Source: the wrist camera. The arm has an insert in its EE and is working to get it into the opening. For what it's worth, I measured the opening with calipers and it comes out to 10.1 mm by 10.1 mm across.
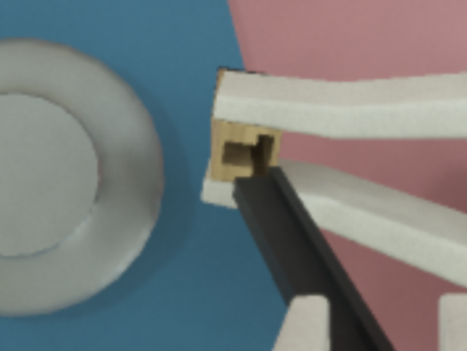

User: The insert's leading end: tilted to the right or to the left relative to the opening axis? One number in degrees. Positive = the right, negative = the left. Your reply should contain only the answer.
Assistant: -11

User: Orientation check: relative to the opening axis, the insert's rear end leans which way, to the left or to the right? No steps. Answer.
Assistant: right

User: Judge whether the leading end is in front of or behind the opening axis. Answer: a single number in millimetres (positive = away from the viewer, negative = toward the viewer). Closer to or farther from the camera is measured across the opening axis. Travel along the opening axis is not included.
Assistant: 3.6

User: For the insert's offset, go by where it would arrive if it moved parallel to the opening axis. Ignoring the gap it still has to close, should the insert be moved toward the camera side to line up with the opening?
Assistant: Yes

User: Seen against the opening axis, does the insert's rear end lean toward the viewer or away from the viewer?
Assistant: away

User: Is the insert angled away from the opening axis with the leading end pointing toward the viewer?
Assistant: yes
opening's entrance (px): (247, 155)
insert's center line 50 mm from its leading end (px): (331, 324)
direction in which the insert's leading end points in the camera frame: [-0.35, -0.40, 0.85]
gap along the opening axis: 8.5 mm
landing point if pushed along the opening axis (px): (253, 171)
